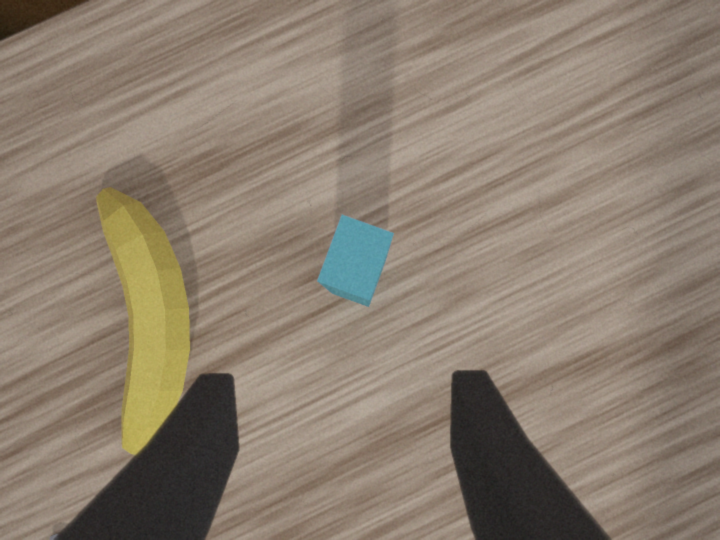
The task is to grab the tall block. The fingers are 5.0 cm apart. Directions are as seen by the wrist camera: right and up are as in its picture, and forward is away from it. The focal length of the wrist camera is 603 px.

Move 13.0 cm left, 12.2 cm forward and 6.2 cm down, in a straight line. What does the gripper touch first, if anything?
Nothing

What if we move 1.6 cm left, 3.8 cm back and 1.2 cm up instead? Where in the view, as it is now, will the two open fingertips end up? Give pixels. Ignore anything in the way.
(101, 394) and (392, 390)

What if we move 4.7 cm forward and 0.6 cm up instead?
(267, 360) and (427, 358)

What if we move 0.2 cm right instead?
(245, 414) and (458, 411)

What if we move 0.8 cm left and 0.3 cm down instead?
(201, 428) and (414, 426)

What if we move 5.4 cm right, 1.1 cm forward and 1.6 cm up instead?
(458, 339) and (657, 337)

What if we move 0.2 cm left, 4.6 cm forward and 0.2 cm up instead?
(261, 371) and (422, 368)

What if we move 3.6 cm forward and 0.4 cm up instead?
(262, 371) and (432, 369)

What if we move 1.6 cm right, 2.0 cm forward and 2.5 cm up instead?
(310, 303) and (497, 301)
